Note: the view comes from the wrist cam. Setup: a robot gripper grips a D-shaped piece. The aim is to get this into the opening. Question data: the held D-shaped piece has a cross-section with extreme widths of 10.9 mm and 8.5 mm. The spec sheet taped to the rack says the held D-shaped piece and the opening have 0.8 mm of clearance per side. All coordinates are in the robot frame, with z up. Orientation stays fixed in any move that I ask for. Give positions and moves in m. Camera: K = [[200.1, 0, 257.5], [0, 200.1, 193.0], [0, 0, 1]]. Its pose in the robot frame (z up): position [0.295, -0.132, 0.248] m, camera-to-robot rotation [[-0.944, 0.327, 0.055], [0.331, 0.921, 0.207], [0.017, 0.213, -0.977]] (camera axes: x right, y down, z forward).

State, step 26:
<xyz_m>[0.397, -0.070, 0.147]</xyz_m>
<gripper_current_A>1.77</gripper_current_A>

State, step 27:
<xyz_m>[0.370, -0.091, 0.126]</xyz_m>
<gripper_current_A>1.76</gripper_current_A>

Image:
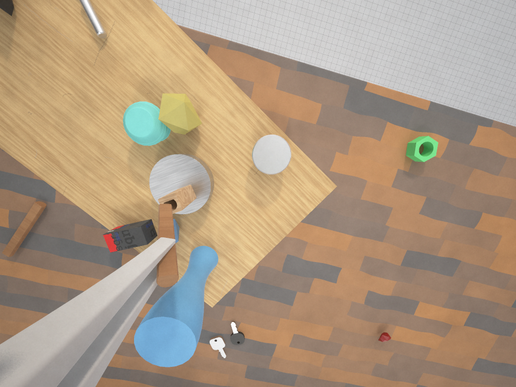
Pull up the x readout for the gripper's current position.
0.370 m
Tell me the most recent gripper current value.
1.76 A
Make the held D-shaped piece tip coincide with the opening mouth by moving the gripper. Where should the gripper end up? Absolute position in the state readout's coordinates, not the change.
[0.369, -0.090, 0.119]
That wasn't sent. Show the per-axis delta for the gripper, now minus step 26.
[-0.027, -0.021, -0.021]
